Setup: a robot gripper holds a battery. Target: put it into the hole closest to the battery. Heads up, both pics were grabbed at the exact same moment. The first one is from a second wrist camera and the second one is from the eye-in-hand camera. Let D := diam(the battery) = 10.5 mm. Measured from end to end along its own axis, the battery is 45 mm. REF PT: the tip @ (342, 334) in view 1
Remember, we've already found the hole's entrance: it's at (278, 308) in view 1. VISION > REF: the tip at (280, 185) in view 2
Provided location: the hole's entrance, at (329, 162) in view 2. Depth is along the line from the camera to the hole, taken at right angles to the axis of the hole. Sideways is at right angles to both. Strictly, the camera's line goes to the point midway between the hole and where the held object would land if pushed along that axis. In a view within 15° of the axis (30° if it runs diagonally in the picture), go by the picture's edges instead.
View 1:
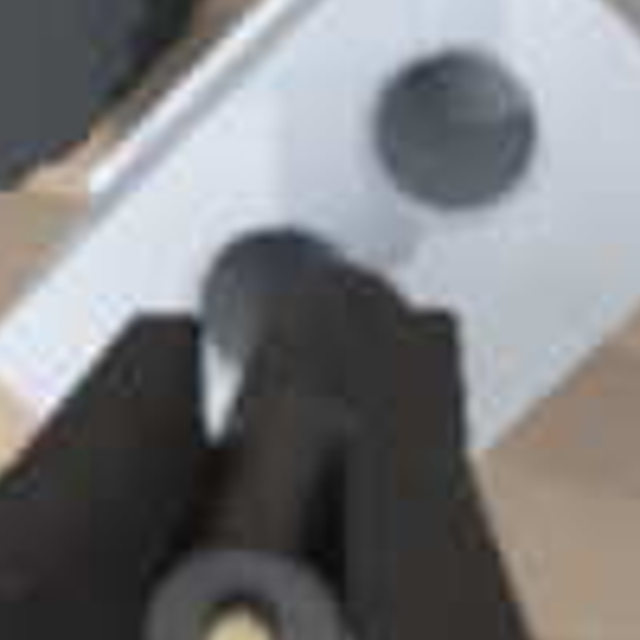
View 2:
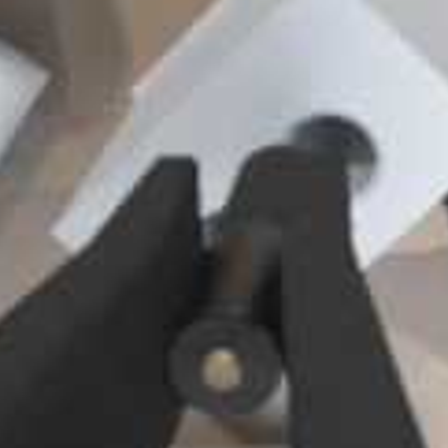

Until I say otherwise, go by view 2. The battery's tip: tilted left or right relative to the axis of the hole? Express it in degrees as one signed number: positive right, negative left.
0

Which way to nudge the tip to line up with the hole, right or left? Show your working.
Tip at (280, 185), hole at (329, 162)
Gap along the axis ≈ 6.6 mm
Pushed straight in, it lands at (287, 163)
Its miss has a component of 40.3 px left
Scale that way ≈ 8.27 px/mm
Offset = 40.3 / 8.27 = 4.9 mm
Answer: Right

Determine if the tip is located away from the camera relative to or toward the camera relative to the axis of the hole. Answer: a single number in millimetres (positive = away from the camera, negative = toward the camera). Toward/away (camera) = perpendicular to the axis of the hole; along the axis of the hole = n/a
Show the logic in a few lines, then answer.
View 2: tip at (280, 185), hole at (329, 162)
View 1: tip at (342, 334), hole at (278, 308)
Let g be the gap along the axis, d the offset away from view 2's camera, and s the offset to the right in view 2
s ≈ -4.9 mm
In view 2 it looks 4.0 mm out along the axis: 0.4 g + 0.92 d + 0.03 s = 4.0
In view 1 it looks 0.0 mm out along the axis: 0.31 g - 0.94 d + 0.11 s = 0.0
Solving: g = 6.6 mm, d = 1.6 mm
Answer: 1.6

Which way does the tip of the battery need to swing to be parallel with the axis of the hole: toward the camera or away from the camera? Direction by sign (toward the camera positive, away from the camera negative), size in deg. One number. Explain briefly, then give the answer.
If it were straight, the battery would be seen about 25° from end-on
It's seen about 22° from end-on
Its tail end leans 25 - 22 = 3° toward the camera, so its tip points away from the camera
Answer: 3

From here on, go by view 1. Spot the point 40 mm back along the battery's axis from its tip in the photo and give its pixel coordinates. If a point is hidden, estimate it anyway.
(254, 600)

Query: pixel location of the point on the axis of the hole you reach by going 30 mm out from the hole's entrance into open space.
(215, 457)

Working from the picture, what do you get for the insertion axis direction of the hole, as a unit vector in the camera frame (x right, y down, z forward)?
[-0.05, -0.24, 0.97]

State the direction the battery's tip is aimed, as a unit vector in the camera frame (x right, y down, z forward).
[-0.03, -0.29, 0.96]

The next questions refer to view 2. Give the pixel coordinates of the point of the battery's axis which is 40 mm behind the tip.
(230, 344)

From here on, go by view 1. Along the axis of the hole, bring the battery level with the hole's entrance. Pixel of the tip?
(351, 306)

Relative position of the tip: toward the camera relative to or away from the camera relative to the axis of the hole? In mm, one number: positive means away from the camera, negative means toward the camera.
-2.0
